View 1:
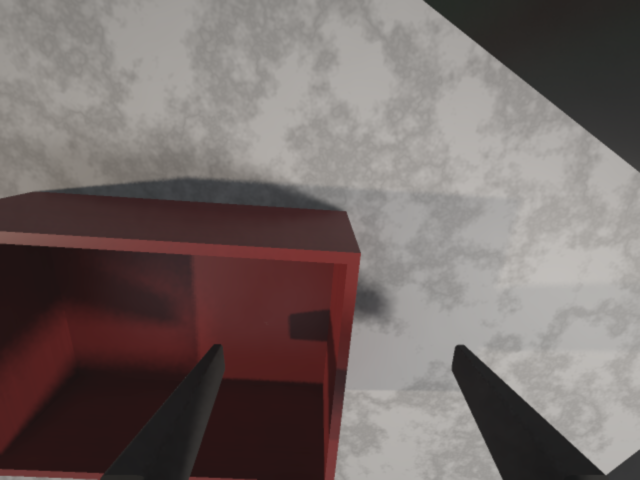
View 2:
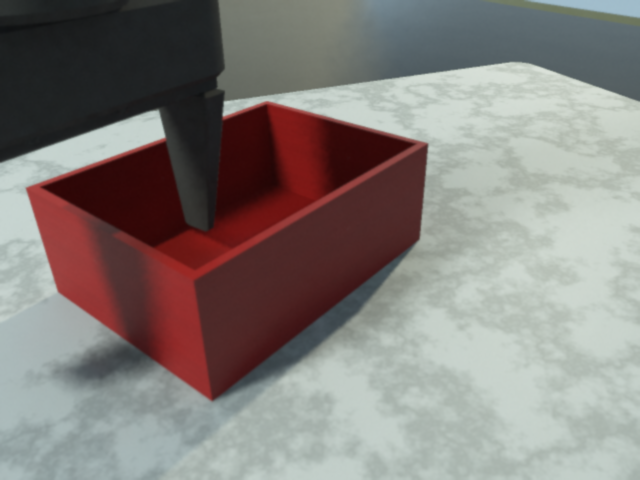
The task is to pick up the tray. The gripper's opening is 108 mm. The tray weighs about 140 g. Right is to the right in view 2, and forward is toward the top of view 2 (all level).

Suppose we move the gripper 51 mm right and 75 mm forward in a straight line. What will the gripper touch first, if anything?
The tray
